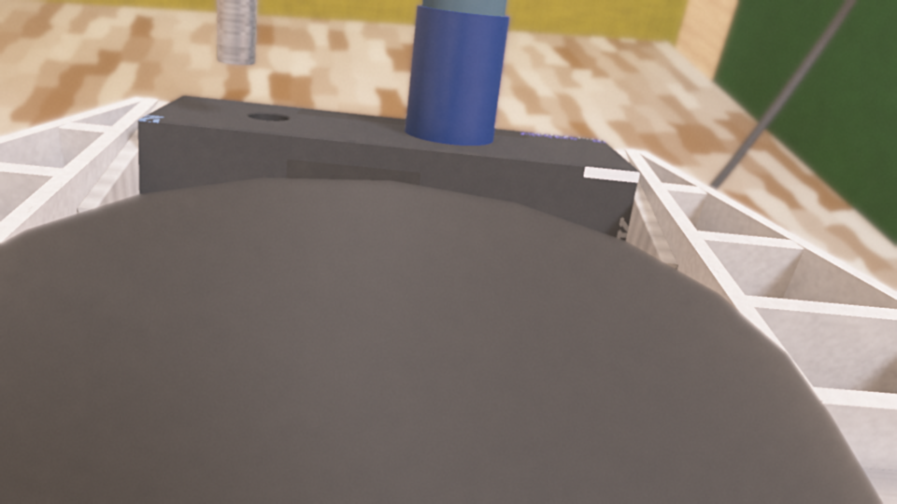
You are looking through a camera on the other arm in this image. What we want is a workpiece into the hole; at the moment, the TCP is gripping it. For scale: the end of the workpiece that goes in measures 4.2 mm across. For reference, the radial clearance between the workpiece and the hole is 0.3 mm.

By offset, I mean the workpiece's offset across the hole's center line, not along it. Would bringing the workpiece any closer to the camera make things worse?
Yes

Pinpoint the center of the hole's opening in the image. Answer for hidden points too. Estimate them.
[268, 116]

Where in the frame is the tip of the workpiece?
[236, 62]

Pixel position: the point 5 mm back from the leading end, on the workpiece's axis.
[237, 14]

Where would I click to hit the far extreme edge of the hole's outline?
[268, 112]

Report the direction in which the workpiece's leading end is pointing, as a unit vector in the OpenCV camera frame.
[-0.11, 0.94, 0.33]

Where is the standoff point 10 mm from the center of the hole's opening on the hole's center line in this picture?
[272, 29]

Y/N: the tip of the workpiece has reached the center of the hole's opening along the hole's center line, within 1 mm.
no

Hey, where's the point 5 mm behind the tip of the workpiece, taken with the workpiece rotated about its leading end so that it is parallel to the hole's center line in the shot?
[237, 15]

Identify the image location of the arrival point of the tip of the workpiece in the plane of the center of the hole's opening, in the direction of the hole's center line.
[234, 122]

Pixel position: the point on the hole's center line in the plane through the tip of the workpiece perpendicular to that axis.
[270, 60]
